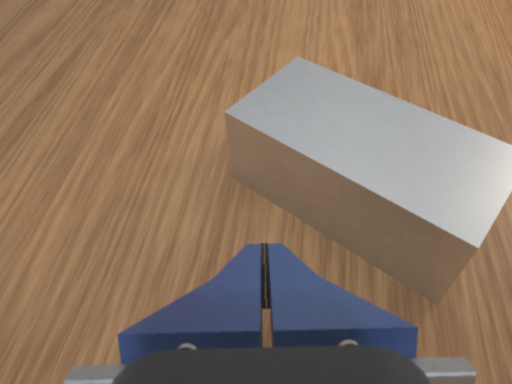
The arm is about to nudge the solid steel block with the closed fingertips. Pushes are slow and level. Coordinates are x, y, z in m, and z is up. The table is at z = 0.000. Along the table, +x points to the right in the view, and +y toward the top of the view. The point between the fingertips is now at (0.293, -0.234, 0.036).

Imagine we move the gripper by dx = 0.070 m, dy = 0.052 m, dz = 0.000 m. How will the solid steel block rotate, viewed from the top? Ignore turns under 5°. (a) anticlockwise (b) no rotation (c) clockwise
a
